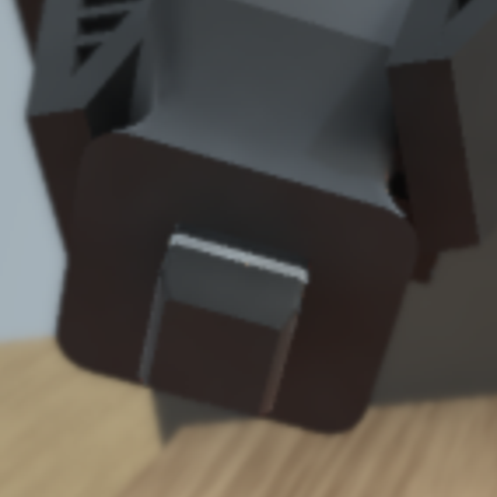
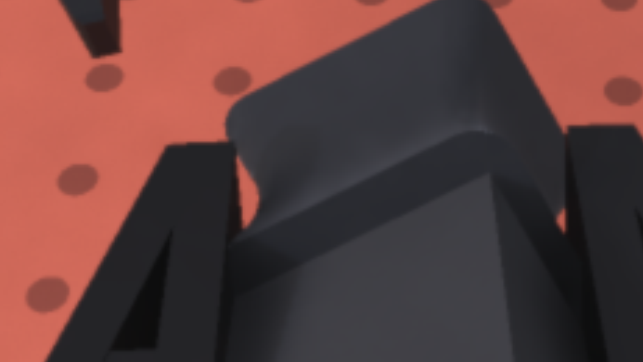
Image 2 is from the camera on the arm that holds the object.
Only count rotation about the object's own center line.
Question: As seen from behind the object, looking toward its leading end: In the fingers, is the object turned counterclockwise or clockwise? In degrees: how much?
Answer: counterclockwise, 26°
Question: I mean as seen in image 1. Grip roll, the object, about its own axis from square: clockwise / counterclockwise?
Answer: clockwise
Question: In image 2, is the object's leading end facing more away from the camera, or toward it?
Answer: away
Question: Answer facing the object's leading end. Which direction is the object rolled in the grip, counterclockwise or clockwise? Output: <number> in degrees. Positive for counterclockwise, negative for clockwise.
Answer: -26
